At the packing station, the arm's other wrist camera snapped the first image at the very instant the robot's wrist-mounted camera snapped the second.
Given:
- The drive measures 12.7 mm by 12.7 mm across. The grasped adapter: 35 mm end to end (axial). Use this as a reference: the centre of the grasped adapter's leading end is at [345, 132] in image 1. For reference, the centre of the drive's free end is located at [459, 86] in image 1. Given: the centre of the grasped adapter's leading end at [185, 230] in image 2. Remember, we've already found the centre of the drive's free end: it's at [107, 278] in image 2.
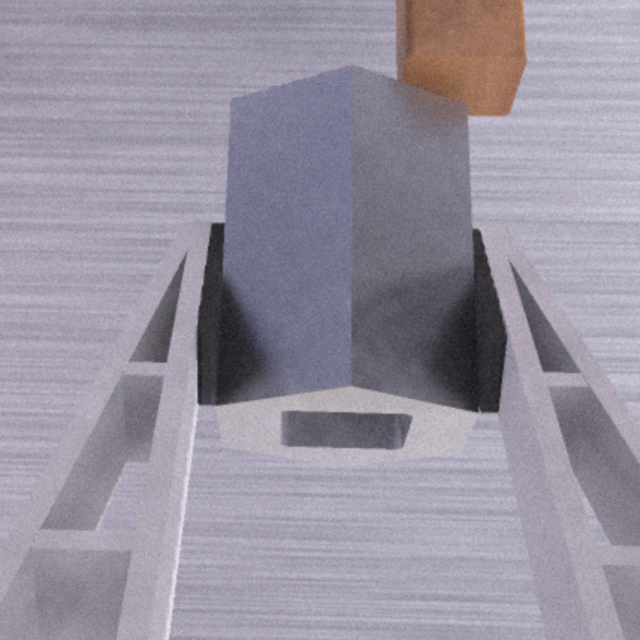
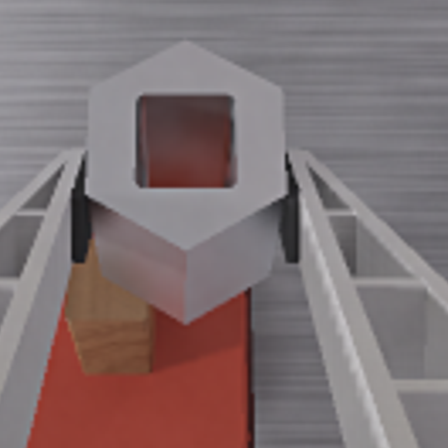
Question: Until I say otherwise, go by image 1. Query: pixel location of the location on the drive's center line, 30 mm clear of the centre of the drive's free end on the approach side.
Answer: [468, 348]

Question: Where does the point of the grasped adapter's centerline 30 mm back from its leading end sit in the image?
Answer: [344, 385]

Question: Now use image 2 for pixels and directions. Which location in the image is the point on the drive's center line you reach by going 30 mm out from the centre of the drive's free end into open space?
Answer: [94, 208]

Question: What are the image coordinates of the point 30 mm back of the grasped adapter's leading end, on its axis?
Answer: [185, 154]

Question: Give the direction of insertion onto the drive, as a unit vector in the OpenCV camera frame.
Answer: [0.00, 0.48, 0.88]

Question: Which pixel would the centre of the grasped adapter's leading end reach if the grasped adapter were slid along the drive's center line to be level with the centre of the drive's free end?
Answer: [185, 234]

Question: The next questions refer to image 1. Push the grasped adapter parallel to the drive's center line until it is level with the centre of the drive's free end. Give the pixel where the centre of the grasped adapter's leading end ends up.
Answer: [345, 116]

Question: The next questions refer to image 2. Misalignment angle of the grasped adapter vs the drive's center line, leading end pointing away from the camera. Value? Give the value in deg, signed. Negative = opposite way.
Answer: 1

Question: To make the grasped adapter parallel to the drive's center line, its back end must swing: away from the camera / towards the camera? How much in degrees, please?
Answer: Away, 1 degree

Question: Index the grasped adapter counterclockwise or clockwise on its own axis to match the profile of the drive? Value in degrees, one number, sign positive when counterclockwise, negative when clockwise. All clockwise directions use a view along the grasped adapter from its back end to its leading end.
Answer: 0

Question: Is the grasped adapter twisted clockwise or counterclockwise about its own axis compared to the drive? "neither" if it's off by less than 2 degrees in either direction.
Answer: neither

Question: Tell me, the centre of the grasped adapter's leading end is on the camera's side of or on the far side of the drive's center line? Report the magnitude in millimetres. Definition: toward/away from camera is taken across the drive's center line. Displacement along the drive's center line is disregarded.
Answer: Far side, 5.9 mm

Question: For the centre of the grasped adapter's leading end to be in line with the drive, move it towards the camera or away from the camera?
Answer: Towards
